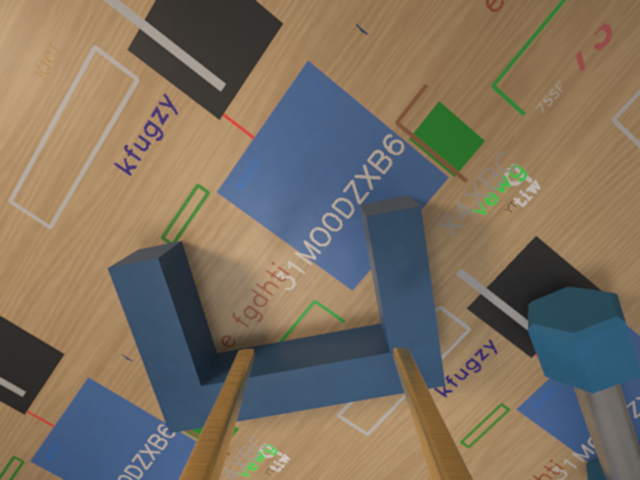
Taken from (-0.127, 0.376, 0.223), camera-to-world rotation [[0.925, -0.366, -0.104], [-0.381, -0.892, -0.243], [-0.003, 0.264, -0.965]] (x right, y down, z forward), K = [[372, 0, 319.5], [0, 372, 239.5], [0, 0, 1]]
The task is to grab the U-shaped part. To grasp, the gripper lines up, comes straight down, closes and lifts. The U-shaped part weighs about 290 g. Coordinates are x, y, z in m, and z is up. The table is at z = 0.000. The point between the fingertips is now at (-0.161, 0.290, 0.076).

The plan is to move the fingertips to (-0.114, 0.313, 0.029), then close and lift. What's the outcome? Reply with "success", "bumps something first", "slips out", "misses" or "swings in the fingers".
swings in the fingers
